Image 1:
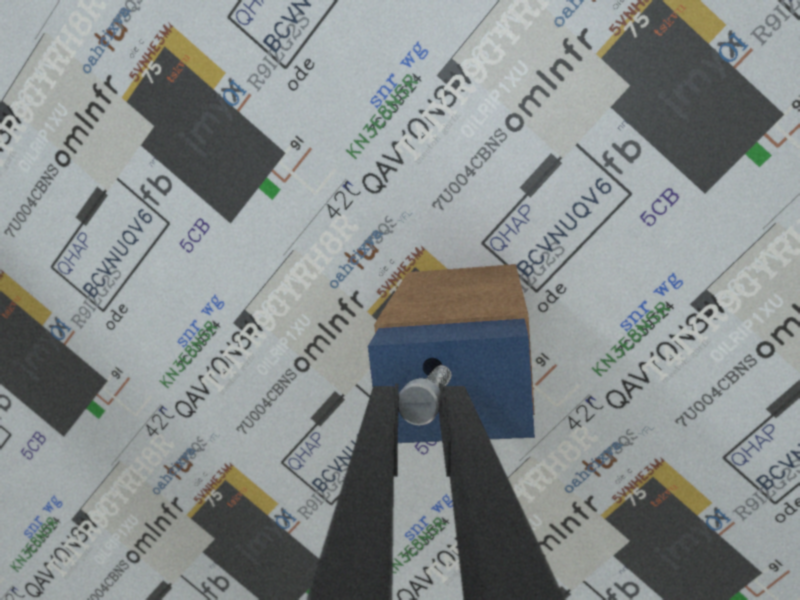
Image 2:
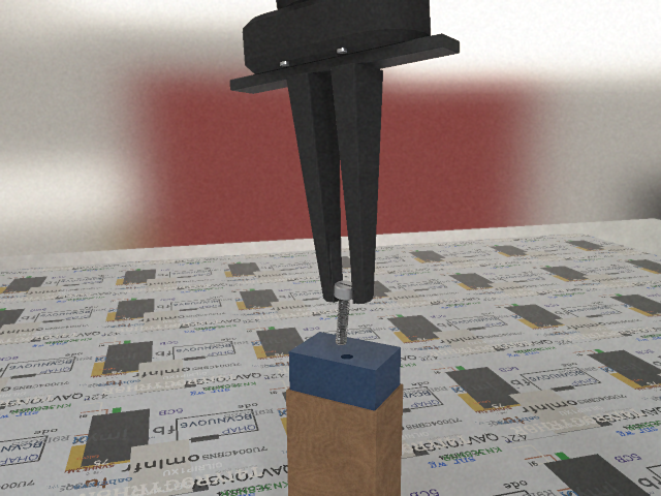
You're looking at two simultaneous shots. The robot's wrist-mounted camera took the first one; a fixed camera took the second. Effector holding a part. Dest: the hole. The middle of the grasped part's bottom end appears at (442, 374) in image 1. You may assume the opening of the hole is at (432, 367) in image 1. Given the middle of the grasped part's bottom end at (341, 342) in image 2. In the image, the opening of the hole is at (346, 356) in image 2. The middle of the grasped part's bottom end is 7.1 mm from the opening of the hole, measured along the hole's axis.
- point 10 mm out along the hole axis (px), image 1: (430, 377)
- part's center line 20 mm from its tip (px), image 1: (428, 391)
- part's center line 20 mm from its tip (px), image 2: (343, 309)
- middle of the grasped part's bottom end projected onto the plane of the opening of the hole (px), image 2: (341, 355)
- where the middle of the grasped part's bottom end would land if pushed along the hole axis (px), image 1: (443, 367)
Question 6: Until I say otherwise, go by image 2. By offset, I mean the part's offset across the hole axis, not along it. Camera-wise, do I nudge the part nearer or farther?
nearer
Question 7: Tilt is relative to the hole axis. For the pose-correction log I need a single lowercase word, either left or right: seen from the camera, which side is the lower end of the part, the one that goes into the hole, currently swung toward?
left
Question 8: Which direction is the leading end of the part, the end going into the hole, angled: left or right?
left
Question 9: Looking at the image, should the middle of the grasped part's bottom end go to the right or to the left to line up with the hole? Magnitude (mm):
3 mm right
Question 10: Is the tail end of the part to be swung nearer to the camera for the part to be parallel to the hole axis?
no
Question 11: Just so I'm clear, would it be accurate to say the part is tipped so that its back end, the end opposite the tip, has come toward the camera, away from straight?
Yes
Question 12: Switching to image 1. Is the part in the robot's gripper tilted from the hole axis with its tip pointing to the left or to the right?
right
